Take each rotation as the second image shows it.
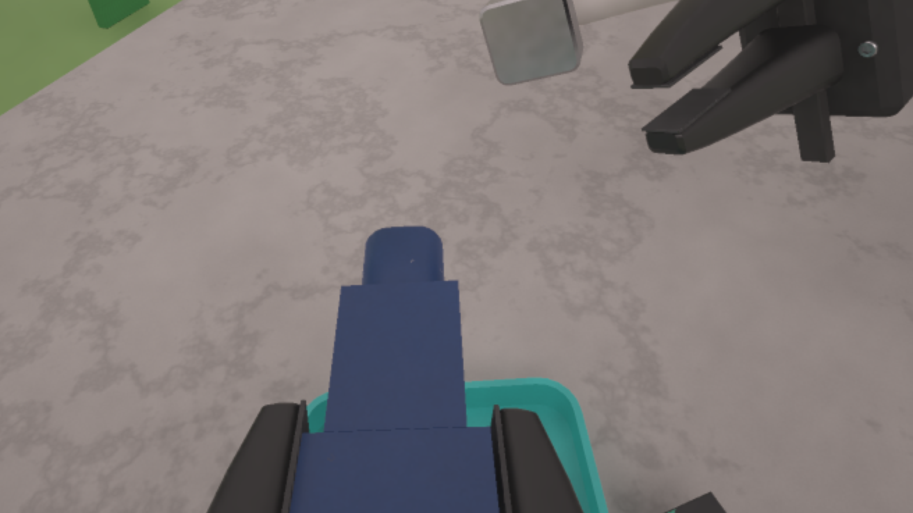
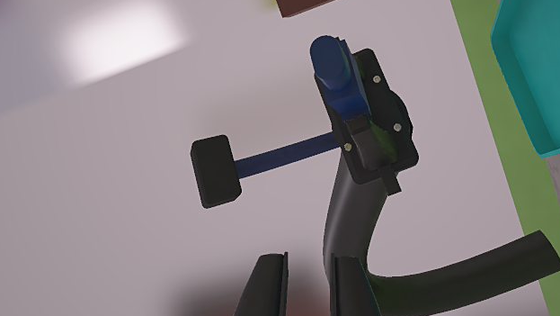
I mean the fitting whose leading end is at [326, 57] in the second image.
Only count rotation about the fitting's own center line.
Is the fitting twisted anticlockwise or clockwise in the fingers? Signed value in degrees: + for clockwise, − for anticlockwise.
6.1
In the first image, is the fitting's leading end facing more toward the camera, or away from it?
Away
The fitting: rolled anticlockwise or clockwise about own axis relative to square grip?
Clockwise
